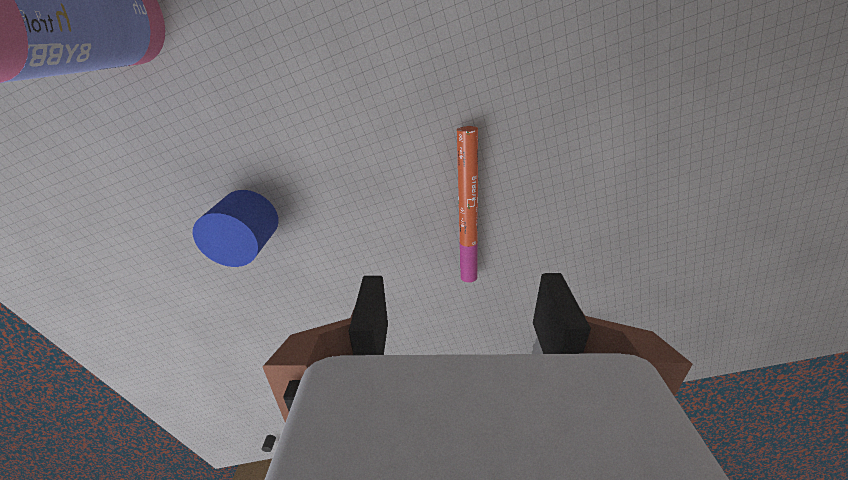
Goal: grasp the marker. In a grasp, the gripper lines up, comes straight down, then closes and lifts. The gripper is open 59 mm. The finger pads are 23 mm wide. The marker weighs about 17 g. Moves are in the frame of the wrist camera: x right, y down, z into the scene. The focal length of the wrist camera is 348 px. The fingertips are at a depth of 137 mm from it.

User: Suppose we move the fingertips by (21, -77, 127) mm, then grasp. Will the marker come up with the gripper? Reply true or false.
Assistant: false

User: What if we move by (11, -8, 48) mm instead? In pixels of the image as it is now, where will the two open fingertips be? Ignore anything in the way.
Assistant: (416, 270) and (527, 269)

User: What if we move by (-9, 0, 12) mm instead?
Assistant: (367, 296) and (505, 294)

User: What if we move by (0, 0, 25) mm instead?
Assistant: (391, 291) and (519, 290)

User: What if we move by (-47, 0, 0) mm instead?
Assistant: (267, 301) and (416, 299)
